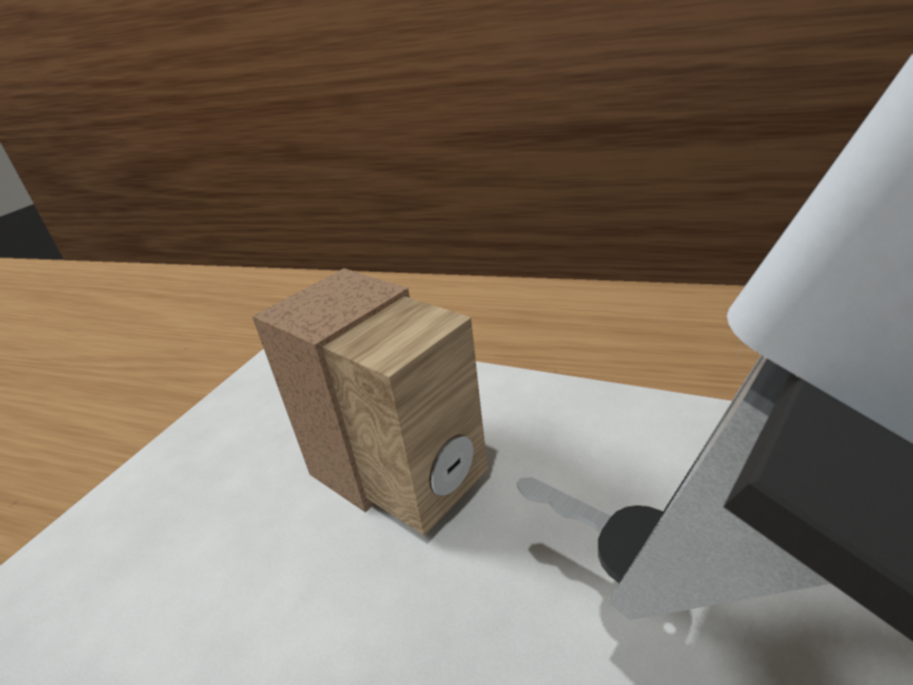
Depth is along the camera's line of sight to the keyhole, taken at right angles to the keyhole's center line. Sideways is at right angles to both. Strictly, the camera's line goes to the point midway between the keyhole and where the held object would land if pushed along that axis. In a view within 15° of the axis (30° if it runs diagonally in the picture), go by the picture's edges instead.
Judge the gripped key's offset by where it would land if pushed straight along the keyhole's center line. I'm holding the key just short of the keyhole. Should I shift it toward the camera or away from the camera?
I should shift it away from the camera.
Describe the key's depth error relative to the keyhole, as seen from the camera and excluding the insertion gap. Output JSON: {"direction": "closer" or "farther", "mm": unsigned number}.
{"direction": "closer", "mm": 16.4}
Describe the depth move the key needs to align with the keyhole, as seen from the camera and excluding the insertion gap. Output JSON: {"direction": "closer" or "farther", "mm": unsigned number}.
{"direction": "farther", "mm": 16.4}
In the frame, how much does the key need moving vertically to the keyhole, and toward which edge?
5.5 mm, toward the bottom edge
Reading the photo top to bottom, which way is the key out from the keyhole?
Toward the top
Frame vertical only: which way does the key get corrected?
Toward the bottom
